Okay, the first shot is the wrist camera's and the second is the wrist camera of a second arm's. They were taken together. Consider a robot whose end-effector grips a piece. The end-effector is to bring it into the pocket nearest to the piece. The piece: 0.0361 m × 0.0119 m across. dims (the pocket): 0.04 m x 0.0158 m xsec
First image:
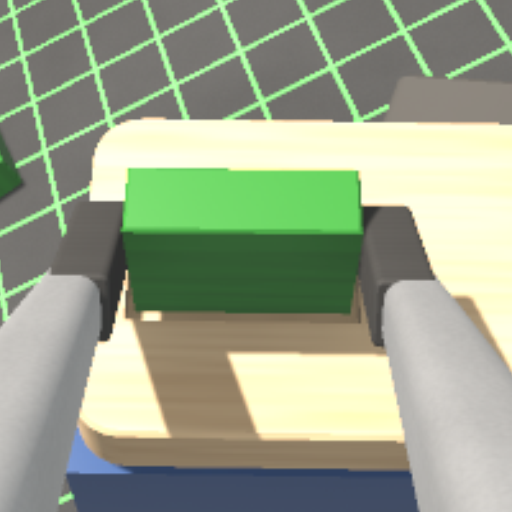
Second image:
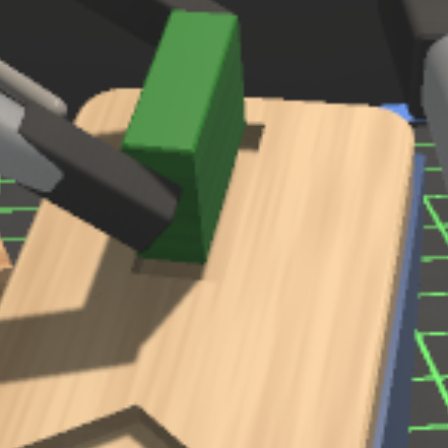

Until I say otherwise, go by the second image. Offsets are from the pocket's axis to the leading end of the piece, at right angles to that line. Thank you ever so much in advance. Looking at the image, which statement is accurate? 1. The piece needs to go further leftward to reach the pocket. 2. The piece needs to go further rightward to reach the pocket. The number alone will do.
2
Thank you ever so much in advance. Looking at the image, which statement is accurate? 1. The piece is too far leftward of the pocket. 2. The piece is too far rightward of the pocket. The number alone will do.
1
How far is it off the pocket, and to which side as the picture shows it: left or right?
1.1 mm to the left
